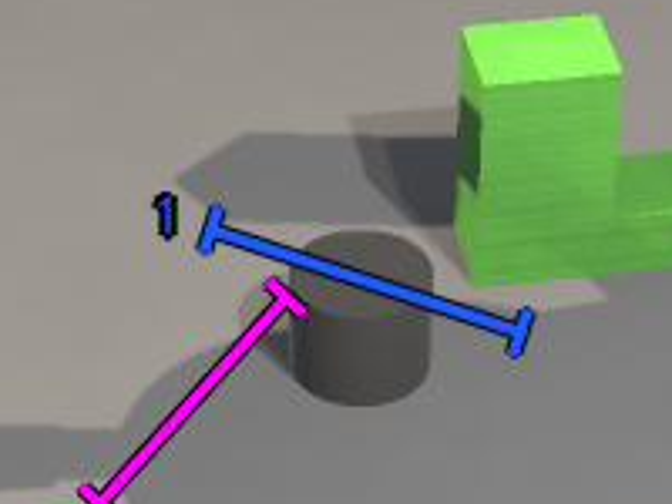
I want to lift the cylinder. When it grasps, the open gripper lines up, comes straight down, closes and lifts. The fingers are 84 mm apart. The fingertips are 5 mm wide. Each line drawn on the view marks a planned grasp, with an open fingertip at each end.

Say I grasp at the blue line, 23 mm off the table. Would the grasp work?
Yes
